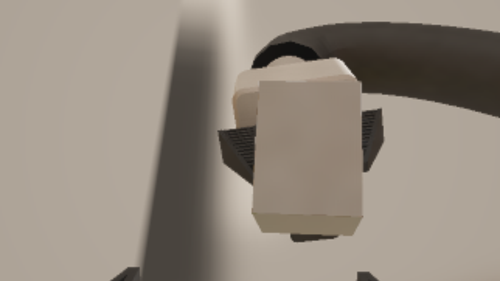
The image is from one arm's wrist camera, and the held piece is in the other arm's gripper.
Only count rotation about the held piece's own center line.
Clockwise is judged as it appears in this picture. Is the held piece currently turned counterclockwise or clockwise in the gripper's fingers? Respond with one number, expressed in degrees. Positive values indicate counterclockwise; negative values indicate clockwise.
-9
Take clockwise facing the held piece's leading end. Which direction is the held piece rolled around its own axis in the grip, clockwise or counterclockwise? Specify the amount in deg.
Clockwise, 9°
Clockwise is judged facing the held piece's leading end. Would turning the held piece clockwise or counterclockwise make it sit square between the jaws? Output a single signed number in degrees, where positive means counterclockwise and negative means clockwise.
+9
